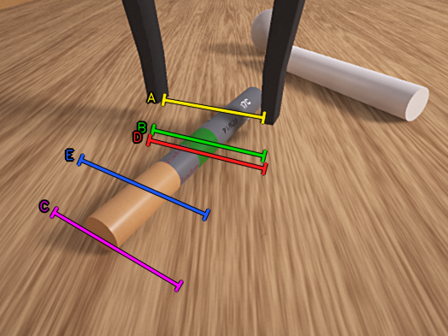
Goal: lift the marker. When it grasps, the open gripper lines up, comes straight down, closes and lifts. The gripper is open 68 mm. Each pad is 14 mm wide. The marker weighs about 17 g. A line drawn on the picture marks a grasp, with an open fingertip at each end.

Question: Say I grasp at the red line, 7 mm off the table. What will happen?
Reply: It's held firmly, and lifts cleanly.
